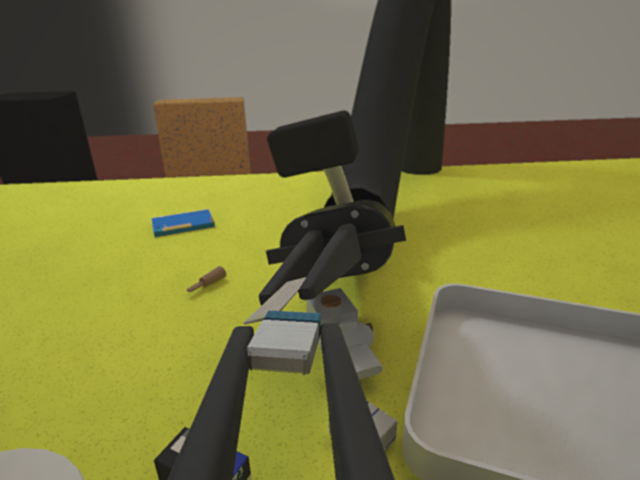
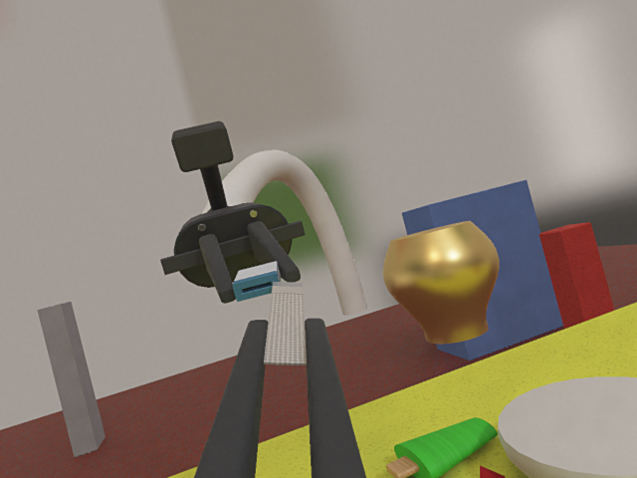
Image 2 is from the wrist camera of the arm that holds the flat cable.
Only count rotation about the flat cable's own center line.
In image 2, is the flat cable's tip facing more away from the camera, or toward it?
Away
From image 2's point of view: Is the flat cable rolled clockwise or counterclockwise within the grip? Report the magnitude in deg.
4° clockwise
